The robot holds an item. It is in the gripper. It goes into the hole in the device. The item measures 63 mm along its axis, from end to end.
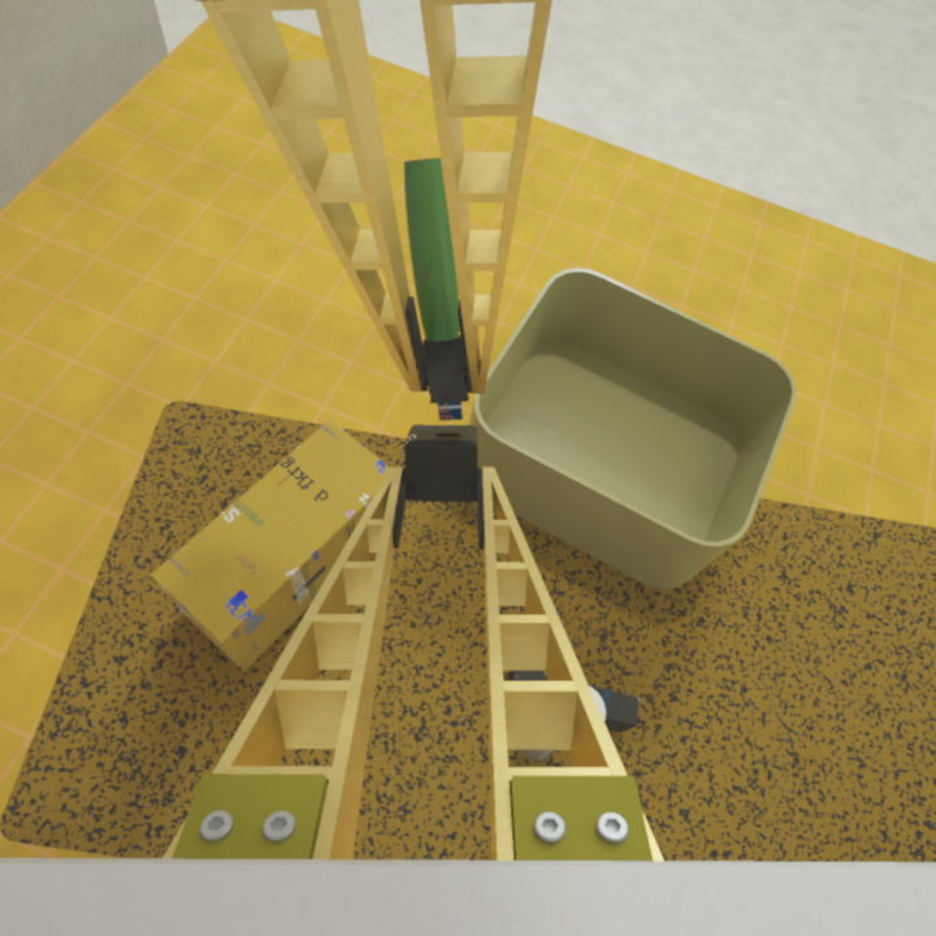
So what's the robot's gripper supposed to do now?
Tilt the item's rear end 6° right and 3° away from the camera, pivoting on its tip. Twist it 7° counterclockwise, as seen from its rear end. Move the item 1.0 mm left and 5.1 mm towards the camera. Then slide it straight in.
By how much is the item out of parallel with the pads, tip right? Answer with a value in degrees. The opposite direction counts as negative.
5
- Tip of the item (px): (451, 418)
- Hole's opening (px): (447, 434)
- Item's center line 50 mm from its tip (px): (429, 218)
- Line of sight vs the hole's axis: 74°
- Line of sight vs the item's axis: 72°
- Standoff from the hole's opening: 2.9 mm
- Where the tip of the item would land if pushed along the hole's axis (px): (451, 429)
